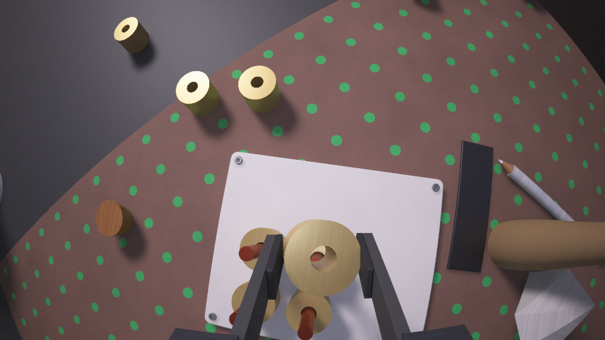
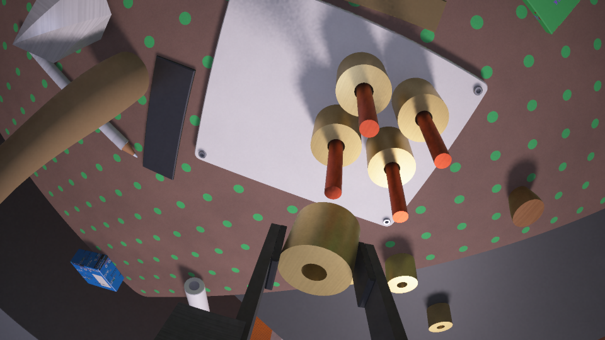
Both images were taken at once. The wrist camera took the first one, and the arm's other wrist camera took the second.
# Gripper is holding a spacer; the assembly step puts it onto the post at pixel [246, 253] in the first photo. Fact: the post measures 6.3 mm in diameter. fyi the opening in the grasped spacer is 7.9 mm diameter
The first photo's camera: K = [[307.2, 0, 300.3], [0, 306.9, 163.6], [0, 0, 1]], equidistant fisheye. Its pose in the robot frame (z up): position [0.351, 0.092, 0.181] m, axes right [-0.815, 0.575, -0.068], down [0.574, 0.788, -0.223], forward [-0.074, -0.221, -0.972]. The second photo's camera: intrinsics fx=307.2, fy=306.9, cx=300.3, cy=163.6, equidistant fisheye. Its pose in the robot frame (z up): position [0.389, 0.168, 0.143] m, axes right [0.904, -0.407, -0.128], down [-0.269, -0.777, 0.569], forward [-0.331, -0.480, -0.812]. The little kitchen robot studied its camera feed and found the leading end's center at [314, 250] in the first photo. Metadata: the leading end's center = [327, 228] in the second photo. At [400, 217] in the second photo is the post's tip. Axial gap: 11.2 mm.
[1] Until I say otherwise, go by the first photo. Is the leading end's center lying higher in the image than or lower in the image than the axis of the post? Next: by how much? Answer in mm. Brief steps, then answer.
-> Leading end at [314, 250], post at [246, 253]
Gap along the axis ≈ 11.2 mm
Pushed straight on, it lands at [315, 249]
Its miss has a component of 5.9 px toward the top of the picture
Scale that way ≈ 2.47 px/mm
Offset = 5.9 / 2.47 = 2.4 mm
Final answer: Higher, 2.4 mm

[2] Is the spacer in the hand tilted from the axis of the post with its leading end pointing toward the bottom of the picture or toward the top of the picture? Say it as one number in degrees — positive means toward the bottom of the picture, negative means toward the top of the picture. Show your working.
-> Leading end at [314, 250]
20 mm back along its center line: [323, 258]
If it were straight, that would be at [313, 254]
The difference has a component of 4.1 px toward the bottom of the picture
At about 3.33 px/mm, that's 4.1 / 3.33 = 1.2 mm
Its tail end leans asin(1.2 / 20) = 3° that way, so its leading end points toward the top of the picture
Final answer: -3

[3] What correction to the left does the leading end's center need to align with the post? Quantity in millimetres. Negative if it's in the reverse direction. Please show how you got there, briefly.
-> Leading end at [314, 250], post at [246, 253]
Gap along the axis ≈ 11.2 mm
Pushed straight on, it lands at [315, 249]
Its miss has a component of 69.5 px to the right
Scale that way ≈ 2.49 px/mm
Offset = 69.5 / 2.49 = 27.9 mm
Final answer: 27.9

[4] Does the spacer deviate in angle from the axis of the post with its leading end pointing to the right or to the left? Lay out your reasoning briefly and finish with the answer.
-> Leading end at [314, 250]
20 mm back along its center line: [323, 258]
If it were straight, that would be at [313, 254]
The difference has a component of 10.1 px to the right
At about 3.39 px/mm, that's 10.1 / 3.39 = 3.0 mm
Its tail end leans asin(3.0 / 20) = 9° that way, so its leading end points to the left
Final answer: Left

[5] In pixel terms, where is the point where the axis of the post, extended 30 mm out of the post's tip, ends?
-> [223, 259]

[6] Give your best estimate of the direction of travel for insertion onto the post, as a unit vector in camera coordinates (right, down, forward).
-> [0.07, 0.22, 0.97]

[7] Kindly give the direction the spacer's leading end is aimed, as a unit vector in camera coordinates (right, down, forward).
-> [-0.08, 0.16, 0.98]

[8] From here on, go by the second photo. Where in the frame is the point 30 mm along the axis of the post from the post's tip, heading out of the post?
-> [409, 281]

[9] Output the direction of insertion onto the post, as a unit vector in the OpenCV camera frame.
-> [0.13, -0.57, 0.81]

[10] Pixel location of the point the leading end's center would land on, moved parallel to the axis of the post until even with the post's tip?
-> [329, 206]

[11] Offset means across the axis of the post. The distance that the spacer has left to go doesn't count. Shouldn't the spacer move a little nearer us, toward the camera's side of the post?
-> No
